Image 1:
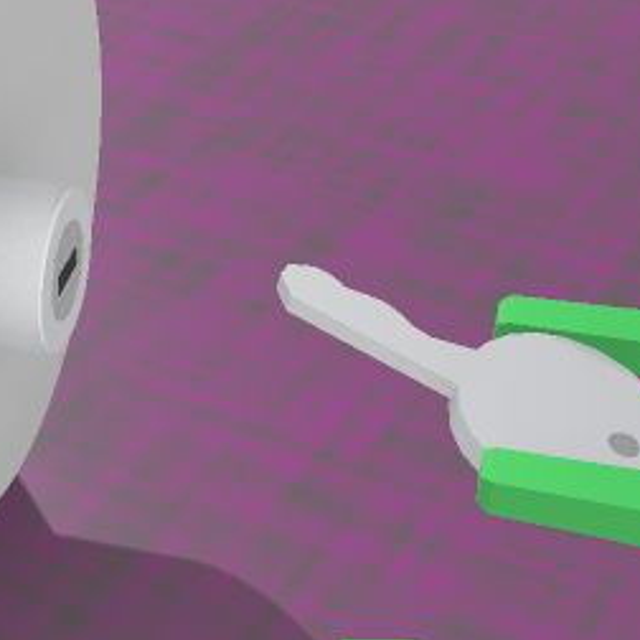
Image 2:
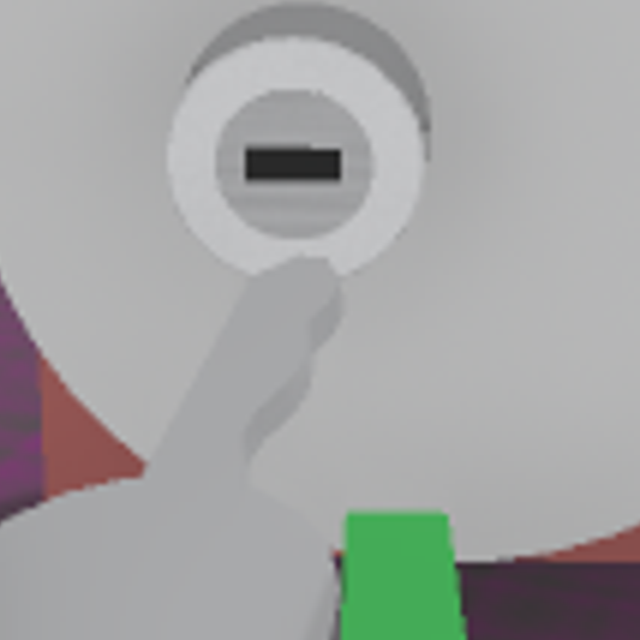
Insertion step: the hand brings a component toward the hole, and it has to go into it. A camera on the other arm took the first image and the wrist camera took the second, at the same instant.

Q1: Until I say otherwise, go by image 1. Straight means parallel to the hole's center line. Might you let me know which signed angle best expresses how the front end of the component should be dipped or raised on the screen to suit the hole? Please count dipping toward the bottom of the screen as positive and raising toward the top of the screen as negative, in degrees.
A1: +19°
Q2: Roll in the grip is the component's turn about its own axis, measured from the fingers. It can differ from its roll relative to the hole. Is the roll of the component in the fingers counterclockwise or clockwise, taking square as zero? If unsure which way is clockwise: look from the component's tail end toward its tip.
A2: Counterclockwise
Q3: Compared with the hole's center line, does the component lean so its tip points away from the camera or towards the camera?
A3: Away
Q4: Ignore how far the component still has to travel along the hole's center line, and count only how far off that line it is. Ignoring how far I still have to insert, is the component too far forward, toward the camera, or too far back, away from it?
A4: It's too far back.
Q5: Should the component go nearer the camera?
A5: Yes
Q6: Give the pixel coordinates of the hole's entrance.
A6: [67, 270]
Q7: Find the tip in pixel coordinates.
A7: [282, 276]
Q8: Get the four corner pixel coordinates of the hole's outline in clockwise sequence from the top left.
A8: [76, 244], [76, 264], [58, 297], [57, 277]
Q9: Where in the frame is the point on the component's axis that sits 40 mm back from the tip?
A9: [561, 424]
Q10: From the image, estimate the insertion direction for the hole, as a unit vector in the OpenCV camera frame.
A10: [-0.95, -0.16, 0.26]
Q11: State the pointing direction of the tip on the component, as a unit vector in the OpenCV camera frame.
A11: [-0.84, -0.48, 0.26]
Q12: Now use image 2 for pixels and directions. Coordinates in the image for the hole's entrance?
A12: [294, 165]
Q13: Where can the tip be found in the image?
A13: [315, 271]
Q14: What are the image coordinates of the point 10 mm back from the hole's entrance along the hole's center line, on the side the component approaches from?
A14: [284, 204]
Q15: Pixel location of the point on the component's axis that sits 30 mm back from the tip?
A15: [179, 537]
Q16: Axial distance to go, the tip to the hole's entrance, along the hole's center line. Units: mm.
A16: 28 mm
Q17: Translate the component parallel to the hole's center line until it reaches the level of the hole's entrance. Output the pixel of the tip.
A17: [339, 150]
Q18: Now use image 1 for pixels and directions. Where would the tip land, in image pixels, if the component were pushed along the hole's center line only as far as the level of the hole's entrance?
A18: [75, 246]
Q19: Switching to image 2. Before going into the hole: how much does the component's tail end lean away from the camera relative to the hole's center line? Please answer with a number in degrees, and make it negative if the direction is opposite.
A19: 17
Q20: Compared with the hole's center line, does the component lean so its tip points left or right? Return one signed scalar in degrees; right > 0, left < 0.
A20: 10
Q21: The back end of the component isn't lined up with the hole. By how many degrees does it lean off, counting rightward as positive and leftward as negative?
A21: -10°
